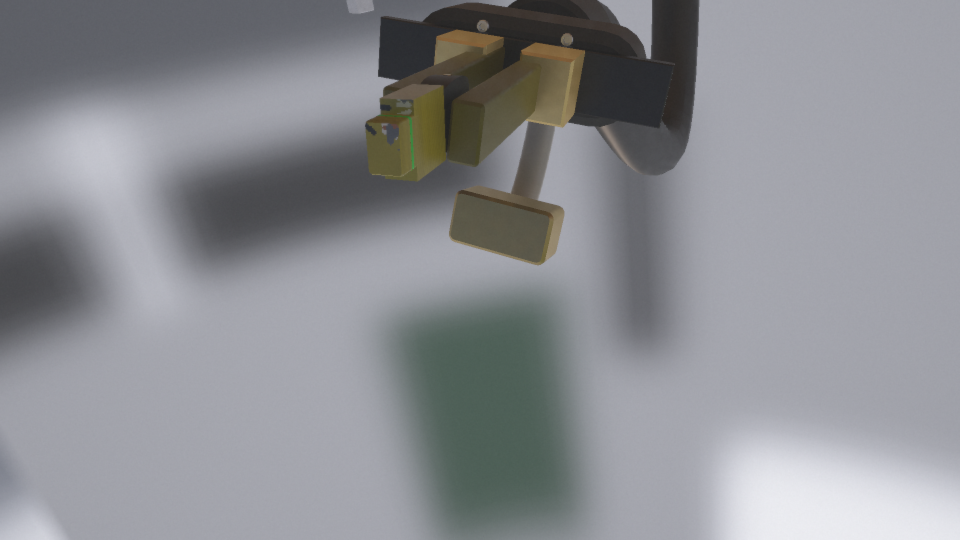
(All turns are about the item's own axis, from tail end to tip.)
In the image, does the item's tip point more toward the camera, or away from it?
Toward

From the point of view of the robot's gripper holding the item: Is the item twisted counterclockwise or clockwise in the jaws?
Clockwise

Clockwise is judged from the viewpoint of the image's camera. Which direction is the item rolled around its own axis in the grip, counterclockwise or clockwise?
Counterclockwise

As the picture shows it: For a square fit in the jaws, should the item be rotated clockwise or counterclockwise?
Clockwise
